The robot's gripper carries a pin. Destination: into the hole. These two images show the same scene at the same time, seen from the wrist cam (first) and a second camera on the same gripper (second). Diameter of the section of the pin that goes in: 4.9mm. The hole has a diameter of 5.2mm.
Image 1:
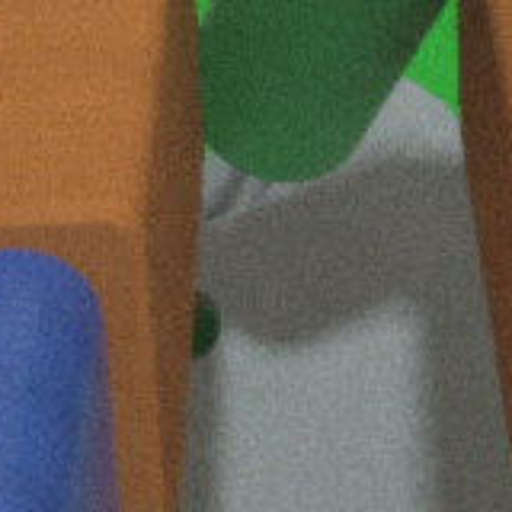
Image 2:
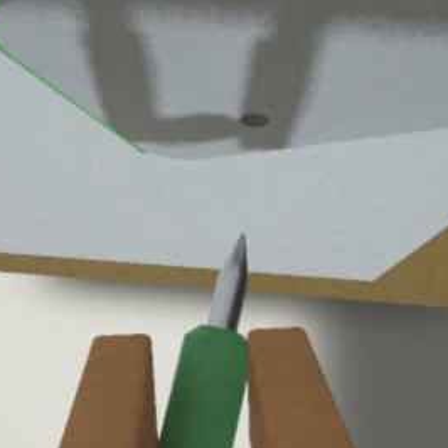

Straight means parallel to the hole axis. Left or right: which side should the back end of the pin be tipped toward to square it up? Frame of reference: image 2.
Right
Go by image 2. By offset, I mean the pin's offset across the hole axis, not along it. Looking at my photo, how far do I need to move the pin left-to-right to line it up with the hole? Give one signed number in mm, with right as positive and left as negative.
+0.8 mm
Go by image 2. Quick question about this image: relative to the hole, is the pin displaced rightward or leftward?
It's displaced leftward.
